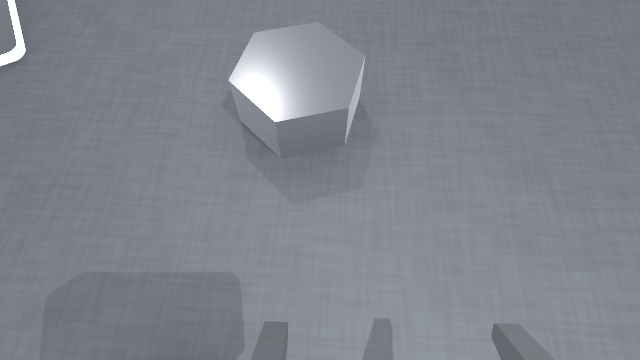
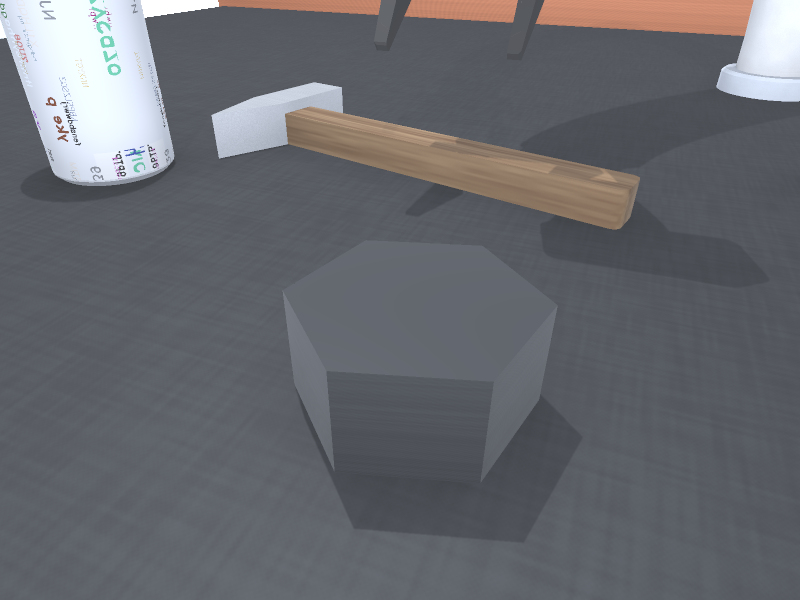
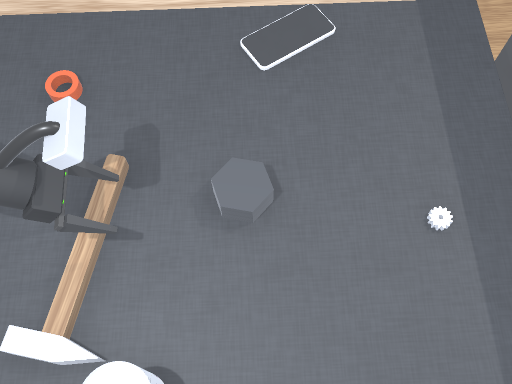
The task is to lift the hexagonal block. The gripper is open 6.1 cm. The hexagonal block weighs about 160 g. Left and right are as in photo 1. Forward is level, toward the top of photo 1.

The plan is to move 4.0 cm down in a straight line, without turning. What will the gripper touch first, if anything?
Nothing
